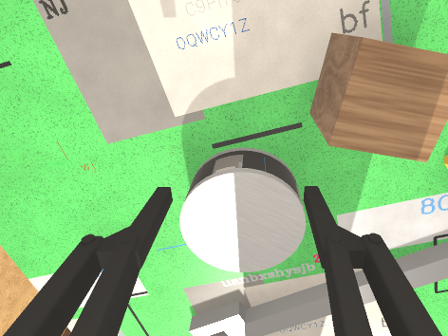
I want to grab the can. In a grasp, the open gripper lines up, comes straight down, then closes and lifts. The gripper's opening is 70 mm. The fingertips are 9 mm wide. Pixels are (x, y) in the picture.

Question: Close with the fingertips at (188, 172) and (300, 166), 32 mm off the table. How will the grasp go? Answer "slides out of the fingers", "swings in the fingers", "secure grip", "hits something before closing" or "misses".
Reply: slides out of the fingers
